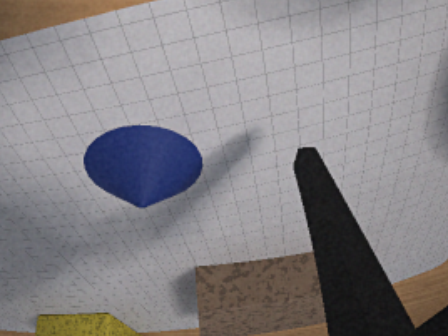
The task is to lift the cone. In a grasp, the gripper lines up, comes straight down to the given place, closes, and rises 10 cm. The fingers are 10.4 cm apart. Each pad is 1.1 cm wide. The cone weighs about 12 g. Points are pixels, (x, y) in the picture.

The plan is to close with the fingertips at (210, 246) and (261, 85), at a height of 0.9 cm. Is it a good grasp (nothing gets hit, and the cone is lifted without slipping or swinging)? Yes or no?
No
